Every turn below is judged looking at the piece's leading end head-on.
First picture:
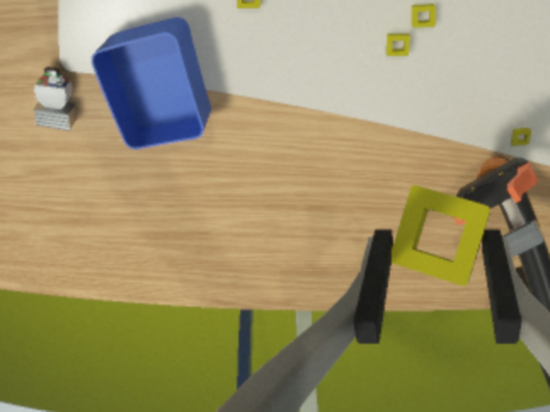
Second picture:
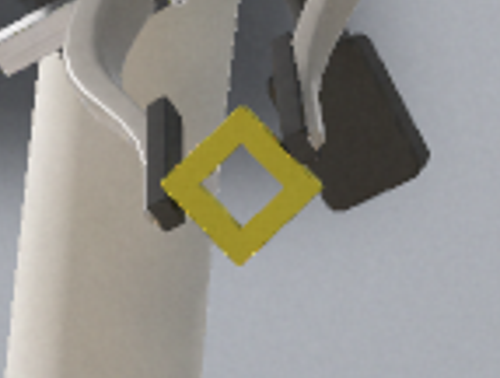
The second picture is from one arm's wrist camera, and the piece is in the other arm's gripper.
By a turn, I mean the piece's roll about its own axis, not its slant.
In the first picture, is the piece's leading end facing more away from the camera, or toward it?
away
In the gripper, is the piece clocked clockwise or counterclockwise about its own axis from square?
counterclockwise
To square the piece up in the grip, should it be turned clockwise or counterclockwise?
clockwise
